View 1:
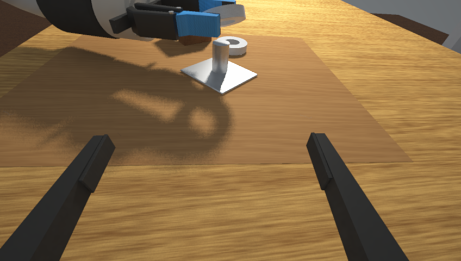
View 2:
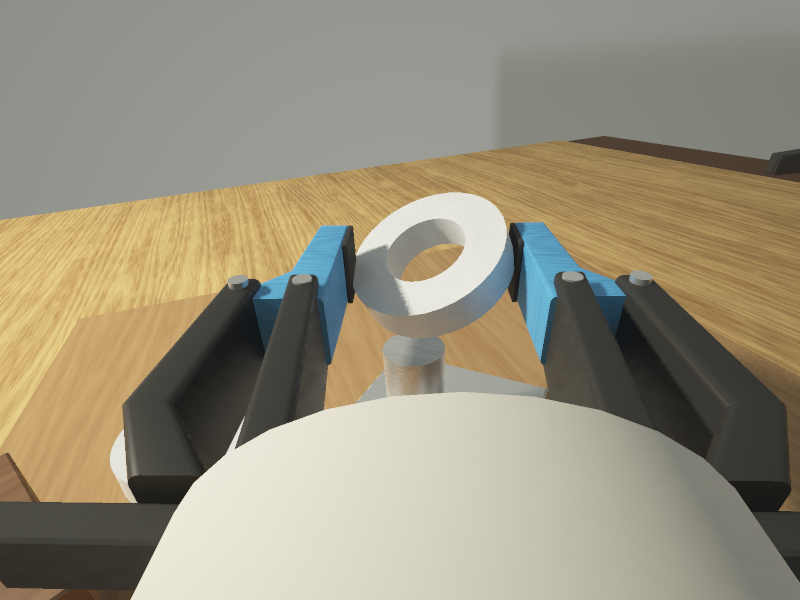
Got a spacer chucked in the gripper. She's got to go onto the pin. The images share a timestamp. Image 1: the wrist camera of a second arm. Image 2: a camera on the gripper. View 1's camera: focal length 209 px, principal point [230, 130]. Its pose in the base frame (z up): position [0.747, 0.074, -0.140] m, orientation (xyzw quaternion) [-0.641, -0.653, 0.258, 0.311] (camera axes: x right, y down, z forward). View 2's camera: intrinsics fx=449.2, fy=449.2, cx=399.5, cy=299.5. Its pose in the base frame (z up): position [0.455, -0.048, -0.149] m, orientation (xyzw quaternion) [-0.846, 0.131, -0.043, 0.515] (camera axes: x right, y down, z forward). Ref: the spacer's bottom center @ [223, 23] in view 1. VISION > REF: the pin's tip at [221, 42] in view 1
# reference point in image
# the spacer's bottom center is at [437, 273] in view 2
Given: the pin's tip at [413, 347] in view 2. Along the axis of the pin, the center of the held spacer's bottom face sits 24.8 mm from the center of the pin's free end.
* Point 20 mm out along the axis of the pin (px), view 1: [221, 25]
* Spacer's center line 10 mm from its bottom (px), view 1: [222, 13]
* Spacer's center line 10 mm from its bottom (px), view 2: [426, 252]
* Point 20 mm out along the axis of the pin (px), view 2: [410, 294]
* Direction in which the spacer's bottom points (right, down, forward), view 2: [0.39, 0.60, 0.70]
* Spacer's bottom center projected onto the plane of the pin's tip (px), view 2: [438, 338]
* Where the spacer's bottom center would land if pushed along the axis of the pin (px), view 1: [222, 45]
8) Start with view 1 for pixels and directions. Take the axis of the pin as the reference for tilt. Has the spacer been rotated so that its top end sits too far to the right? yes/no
no
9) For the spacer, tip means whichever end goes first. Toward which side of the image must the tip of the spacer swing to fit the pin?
Left
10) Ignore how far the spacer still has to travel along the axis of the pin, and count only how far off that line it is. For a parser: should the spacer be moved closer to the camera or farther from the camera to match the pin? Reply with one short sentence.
It should be moved farther from the camera.
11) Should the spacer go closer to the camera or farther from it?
Farther
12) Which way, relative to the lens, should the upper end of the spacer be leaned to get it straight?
Toward the lens
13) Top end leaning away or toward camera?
away
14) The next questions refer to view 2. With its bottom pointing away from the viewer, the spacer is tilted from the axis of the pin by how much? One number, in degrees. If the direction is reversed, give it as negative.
22
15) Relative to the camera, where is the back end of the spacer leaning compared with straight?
Toward the camera
